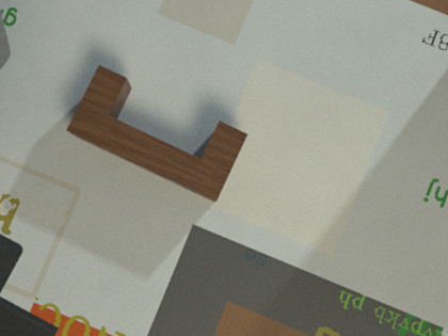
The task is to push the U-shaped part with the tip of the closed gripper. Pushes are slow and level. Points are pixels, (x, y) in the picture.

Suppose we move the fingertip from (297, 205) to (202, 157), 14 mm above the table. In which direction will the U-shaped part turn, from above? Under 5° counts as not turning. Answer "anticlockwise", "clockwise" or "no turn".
no turn
